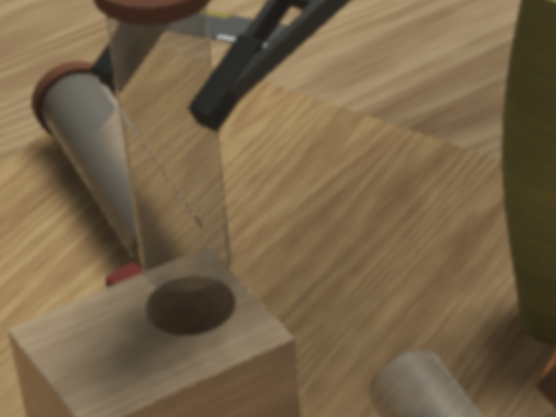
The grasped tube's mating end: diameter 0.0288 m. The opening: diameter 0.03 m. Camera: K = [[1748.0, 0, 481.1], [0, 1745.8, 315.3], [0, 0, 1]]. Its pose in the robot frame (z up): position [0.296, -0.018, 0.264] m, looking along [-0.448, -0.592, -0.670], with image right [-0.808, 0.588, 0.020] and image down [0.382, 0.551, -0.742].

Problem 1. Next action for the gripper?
It's lined up and straight, so slide it straight in.
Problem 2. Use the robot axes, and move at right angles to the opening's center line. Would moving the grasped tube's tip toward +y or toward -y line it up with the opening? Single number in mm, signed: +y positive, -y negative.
0
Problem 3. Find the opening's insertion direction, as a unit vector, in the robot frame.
[0.00, 0.00, -1.00]
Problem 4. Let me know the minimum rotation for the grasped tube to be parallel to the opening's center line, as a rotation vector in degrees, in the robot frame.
[0, 0, 0]
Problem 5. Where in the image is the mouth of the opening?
[190, 305]
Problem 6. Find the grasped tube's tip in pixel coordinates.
[186, 265]
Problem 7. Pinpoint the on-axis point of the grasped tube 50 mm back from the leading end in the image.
[171, 141]
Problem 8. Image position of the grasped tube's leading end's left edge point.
[146, 269]
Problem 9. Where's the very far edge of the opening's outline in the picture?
[187, 276]
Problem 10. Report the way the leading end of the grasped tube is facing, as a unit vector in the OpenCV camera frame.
[-0.02, 0.74, 0.67]
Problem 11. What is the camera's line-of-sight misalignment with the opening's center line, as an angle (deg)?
48.7°
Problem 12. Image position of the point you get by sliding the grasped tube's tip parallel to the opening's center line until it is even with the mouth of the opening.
[191, 305]
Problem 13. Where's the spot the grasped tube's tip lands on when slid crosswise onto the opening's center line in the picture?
[185, 265]
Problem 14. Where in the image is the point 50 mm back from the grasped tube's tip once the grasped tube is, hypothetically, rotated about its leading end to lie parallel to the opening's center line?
[171, 141]
